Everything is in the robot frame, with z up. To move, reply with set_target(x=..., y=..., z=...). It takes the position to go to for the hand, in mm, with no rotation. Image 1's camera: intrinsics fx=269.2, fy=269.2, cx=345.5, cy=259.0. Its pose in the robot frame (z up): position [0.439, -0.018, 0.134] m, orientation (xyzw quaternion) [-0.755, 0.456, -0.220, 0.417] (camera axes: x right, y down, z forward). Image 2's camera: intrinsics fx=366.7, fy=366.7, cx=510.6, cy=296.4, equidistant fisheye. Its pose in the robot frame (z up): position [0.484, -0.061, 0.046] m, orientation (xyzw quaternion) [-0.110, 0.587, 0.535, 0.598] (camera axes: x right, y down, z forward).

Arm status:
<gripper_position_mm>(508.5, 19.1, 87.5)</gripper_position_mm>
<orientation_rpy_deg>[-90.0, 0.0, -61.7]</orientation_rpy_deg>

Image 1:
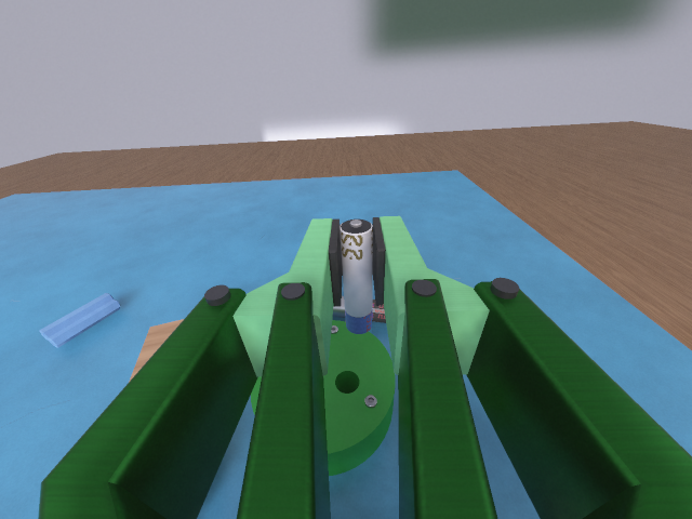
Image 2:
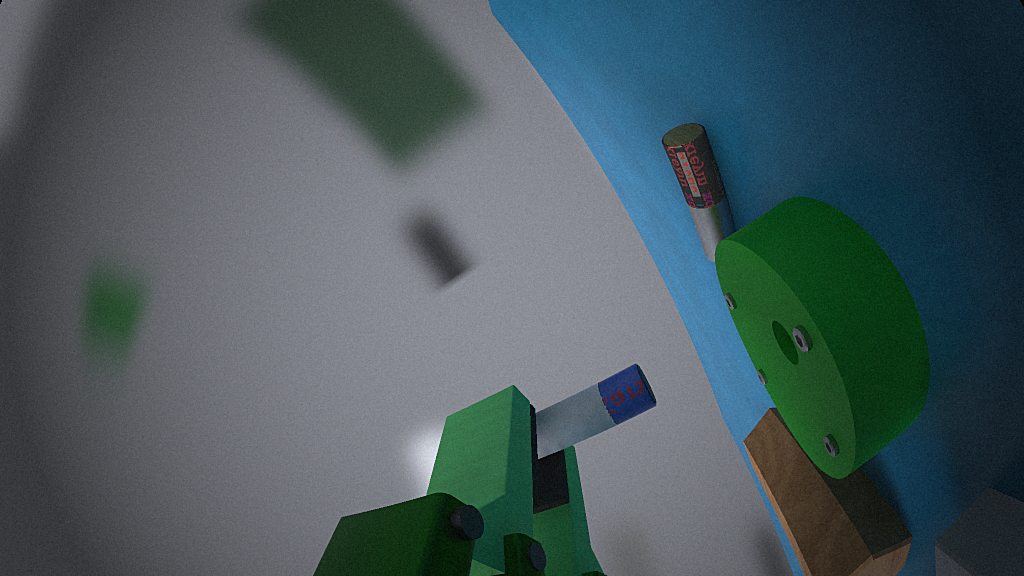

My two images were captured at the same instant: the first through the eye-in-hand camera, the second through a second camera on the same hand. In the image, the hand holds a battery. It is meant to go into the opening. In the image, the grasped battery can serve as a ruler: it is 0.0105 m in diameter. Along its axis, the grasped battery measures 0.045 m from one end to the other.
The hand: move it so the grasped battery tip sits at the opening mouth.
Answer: set_target(x=501.3, y=22.1, z=56.0)

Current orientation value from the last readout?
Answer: [-90.0, 0.0, -61.7]
